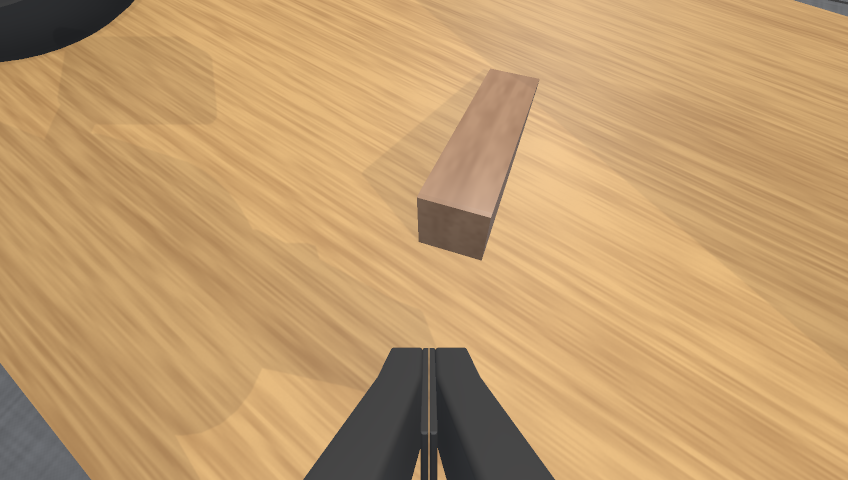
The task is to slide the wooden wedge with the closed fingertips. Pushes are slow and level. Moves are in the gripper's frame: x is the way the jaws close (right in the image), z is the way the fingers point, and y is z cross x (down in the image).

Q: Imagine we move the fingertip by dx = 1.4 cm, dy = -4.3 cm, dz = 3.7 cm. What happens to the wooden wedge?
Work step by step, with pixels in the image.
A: The push goes from (428, 378) to (465, 224).
In the image, it goes mostly up.
The center of mass is at (479, 161).
The push's line passes through the center of mass.
Pushing up, through the center of mass, slides it with almost no turn.
Answer: It slides along with almost no turn.
